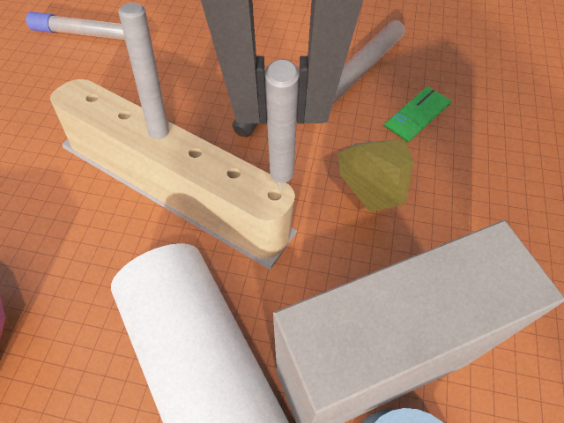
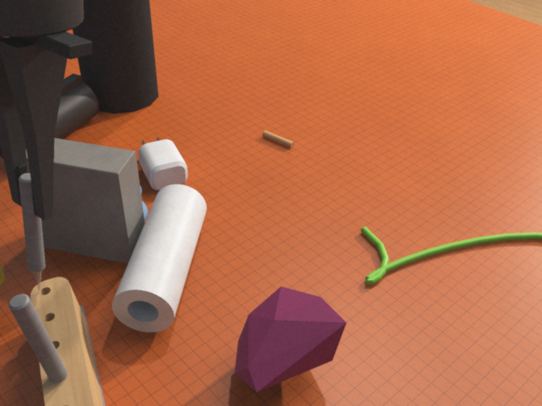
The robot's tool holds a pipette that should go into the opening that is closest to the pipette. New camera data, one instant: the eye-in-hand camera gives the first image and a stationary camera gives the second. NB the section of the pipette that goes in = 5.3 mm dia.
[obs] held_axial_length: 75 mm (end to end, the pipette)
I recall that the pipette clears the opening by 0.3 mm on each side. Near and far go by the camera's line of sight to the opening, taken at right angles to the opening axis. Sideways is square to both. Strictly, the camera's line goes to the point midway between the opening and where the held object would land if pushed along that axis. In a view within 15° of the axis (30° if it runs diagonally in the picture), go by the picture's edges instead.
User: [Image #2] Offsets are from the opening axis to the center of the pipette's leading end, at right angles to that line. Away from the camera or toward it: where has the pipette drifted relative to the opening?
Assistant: Away from it
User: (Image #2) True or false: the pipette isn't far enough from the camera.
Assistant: False
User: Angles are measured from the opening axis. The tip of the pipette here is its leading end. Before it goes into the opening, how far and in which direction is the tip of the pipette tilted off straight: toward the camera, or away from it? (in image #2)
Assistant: 2° toward the camera
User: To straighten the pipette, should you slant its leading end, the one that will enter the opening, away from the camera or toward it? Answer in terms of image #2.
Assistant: away
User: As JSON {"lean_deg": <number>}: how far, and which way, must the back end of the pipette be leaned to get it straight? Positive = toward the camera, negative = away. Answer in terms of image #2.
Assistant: {"lean_deg": 2}
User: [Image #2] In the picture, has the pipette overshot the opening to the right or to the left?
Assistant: It has overshot to the left.
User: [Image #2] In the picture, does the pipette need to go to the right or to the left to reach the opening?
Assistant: It needs to go to the right.
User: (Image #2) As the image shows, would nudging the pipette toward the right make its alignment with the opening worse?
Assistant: No
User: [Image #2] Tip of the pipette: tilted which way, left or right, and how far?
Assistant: 15° to the left
